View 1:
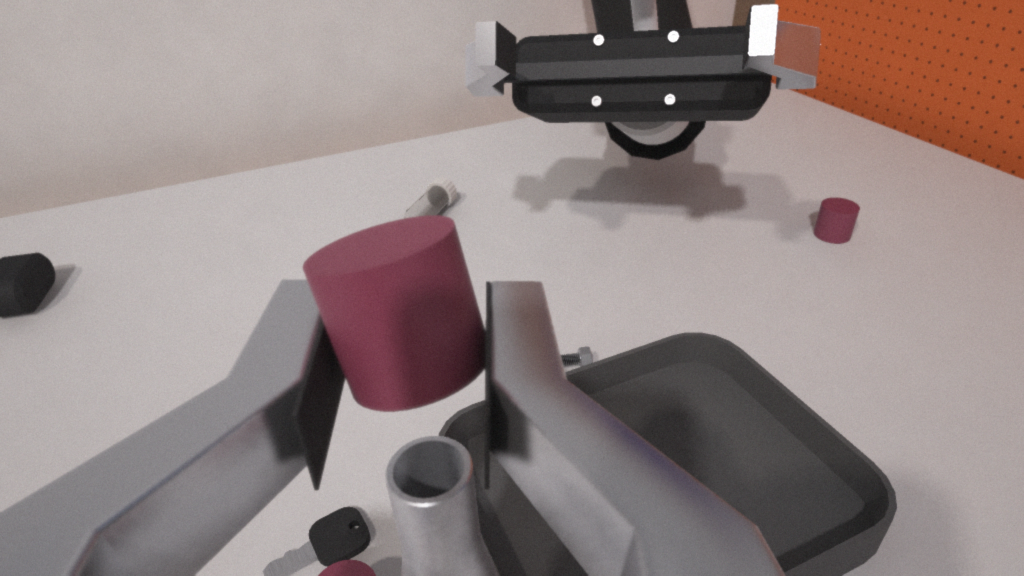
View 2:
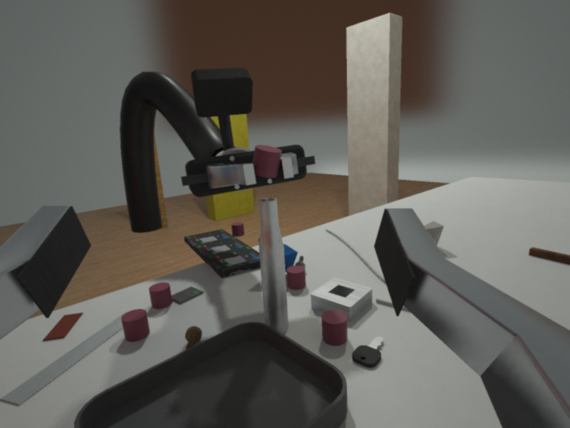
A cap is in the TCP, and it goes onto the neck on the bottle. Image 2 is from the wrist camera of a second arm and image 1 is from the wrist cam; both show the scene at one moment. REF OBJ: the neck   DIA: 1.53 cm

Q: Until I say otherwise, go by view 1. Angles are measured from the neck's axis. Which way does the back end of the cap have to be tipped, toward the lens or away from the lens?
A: Toward the lens
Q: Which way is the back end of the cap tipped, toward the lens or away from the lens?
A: Away from the lens
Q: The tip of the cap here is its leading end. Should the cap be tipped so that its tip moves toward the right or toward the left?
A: Its tip should move toward the left.
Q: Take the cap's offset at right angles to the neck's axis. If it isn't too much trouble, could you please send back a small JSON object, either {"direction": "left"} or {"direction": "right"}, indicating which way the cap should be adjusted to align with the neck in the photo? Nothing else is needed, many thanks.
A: {"direction": "left"}
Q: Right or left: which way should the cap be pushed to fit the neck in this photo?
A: It should be pushed to the left.
